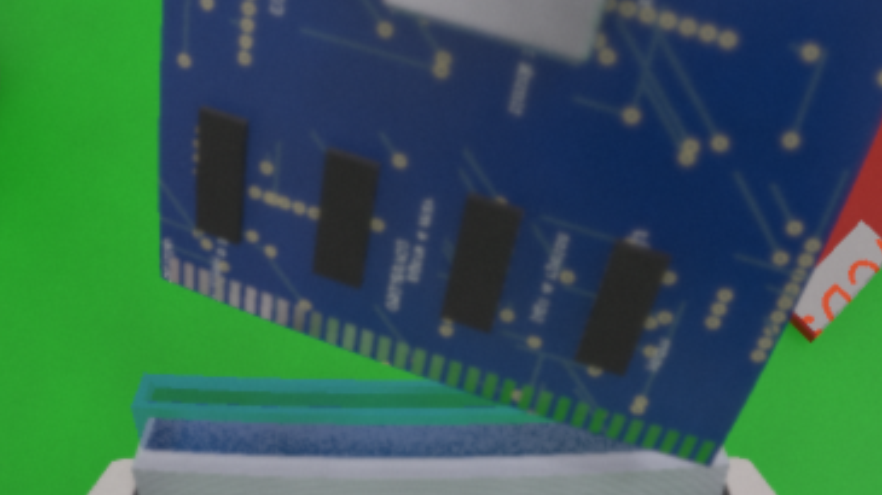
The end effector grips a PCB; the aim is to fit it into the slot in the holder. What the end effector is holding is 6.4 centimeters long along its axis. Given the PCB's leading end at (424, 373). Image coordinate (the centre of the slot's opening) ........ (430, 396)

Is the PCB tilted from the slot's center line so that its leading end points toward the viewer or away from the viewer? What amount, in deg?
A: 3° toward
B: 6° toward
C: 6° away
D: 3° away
C

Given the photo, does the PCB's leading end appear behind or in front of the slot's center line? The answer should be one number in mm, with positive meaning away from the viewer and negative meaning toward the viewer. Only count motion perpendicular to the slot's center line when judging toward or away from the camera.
-3

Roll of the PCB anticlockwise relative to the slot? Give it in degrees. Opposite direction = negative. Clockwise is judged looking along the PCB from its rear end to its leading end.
-18

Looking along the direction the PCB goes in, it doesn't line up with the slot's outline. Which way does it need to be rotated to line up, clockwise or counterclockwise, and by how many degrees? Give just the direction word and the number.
counterclockwise 18

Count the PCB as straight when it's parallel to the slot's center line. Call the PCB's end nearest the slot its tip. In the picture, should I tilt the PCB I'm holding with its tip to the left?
No

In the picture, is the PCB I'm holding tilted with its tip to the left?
Yes

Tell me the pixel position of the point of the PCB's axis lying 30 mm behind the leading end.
(476, 136)

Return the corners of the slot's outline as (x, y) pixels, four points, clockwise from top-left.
(155, 383), (703, 380), (708, 394), (150, 397)

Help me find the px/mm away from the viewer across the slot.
5.5

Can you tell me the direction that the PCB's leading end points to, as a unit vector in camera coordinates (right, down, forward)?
[-0.20, 0.84, 0.50]

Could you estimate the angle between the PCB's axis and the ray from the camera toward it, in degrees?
46°

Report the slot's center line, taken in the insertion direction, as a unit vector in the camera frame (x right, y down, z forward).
[-0.04, 0.91, 0.42]

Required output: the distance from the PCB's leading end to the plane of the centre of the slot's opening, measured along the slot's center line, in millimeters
6 mm

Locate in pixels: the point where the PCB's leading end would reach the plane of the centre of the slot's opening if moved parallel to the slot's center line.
(424, 415)

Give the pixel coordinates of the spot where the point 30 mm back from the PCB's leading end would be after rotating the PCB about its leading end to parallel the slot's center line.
(423, 116)
